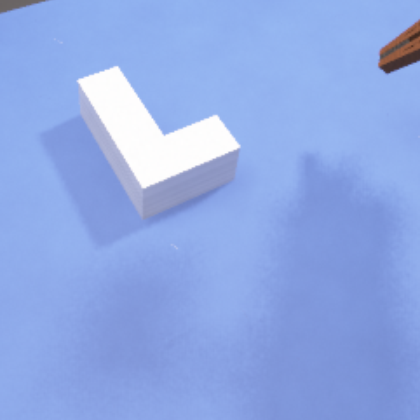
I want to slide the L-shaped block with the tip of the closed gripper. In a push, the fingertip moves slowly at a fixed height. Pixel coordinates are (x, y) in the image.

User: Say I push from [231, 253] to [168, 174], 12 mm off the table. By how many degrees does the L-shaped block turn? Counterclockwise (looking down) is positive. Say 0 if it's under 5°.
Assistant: 0
